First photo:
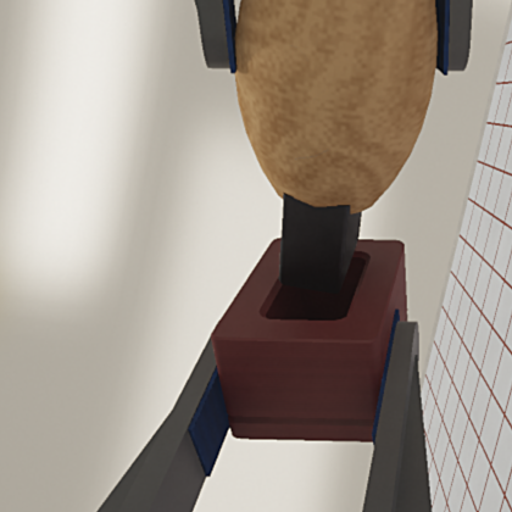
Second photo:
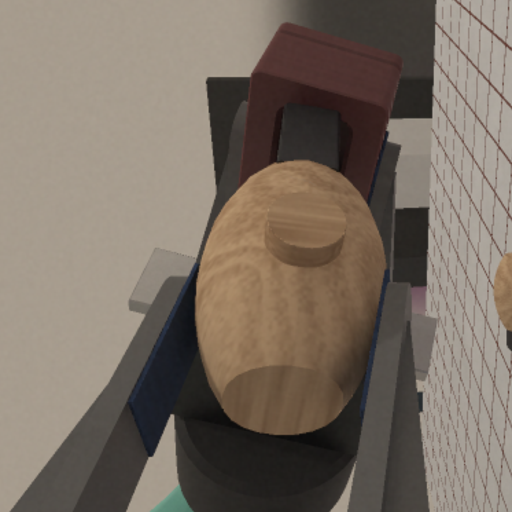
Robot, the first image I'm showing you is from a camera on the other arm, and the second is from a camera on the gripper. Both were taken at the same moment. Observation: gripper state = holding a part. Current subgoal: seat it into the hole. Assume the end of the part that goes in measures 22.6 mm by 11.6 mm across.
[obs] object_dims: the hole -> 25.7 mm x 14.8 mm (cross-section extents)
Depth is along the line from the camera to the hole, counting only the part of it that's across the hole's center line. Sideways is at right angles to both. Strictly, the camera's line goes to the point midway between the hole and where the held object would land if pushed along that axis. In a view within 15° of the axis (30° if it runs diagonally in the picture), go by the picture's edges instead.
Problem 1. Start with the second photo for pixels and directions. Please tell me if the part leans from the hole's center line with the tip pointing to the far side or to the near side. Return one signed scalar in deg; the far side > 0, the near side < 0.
-1

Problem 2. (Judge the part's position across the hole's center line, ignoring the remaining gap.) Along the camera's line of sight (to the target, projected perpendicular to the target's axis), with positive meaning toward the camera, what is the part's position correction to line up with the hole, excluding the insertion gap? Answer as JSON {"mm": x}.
{"mm": -5.7}

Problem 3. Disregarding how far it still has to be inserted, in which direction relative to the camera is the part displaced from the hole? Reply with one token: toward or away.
toward

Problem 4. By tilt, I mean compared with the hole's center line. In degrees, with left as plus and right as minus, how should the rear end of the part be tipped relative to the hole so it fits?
+11°

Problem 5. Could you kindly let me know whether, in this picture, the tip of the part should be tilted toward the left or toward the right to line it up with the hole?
The tip should be tilted toward the right.

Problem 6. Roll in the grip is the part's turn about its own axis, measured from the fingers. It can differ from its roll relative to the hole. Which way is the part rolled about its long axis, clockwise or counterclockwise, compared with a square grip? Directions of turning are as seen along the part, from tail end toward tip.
clockwise

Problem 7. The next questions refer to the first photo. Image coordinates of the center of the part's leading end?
(321, 260)

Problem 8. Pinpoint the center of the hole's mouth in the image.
(318, 282)

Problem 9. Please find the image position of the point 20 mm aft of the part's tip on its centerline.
(329, 170)

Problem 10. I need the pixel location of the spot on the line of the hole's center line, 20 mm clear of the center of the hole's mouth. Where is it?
(307, 185)

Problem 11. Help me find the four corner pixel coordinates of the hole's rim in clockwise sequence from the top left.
(297, 251), (367, 253), (343, 318), (261, 316)

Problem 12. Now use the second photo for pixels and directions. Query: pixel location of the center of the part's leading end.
(306, 146)

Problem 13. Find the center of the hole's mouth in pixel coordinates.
(307, 163)

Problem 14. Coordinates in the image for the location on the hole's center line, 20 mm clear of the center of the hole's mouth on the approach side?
(284, 220)

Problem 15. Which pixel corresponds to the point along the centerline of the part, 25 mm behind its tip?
(299, 228)

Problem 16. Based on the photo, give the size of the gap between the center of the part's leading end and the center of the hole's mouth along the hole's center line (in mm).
1.6

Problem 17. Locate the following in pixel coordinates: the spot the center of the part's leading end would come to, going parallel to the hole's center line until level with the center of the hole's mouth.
(308, 141)

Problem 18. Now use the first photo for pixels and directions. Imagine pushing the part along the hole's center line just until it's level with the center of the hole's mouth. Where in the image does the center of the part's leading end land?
(322, 267)
